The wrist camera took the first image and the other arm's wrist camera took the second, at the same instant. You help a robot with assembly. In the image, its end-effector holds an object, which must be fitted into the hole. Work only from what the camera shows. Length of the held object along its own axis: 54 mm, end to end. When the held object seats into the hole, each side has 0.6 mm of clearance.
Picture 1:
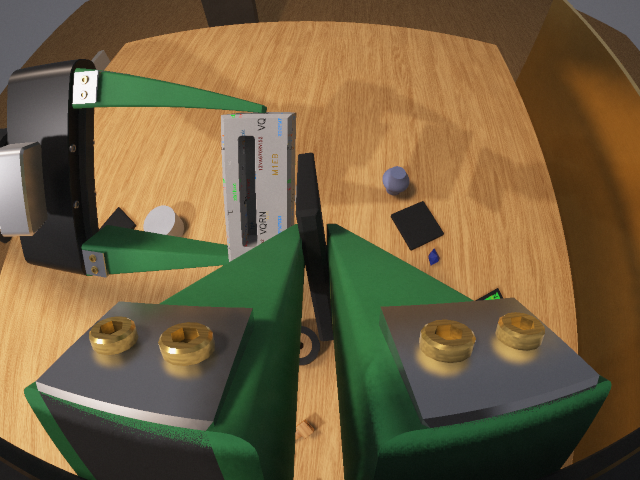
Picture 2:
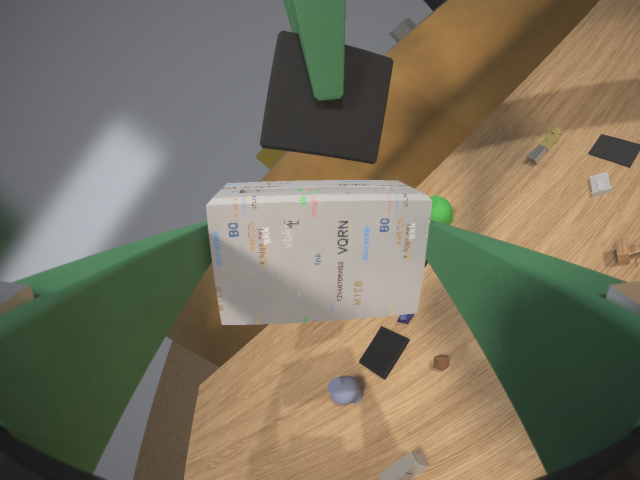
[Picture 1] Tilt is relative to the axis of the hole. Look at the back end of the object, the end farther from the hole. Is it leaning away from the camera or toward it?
Away
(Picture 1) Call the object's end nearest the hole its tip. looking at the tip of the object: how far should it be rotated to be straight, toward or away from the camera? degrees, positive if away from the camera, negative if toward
+8°
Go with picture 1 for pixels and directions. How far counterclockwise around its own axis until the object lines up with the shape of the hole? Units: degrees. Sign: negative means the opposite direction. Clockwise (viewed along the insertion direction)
-9
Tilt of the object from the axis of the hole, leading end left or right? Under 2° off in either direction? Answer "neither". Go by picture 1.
left
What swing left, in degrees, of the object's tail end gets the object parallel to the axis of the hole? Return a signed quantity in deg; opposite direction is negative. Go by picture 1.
+4
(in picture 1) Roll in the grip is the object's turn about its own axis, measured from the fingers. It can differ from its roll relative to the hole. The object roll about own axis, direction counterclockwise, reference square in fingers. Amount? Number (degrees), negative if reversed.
+7
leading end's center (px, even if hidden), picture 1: (314, 209)
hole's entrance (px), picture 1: (247, 194)
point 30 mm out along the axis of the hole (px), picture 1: (234, 214)
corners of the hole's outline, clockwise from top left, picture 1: (238, 136), (254, 135), (257, 247), (242, 247)
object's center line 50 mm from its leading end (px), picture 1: (319, 280)
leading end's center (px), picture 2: (319, 155)
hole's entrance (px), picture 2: (318, 188)
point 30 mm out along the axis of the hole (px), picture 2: (318, 106)
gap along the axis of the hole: 10 mm
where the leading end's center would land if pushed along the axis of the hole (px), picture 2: (319, 175)
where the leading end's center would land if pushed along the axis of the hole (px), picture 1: (313, 203)
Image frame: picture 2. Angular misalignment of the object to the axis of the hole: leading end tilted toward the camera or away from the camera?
toward
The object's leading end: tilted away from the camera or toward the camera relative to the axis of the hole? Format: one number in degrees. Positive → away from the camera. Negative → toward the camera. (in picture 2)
-2
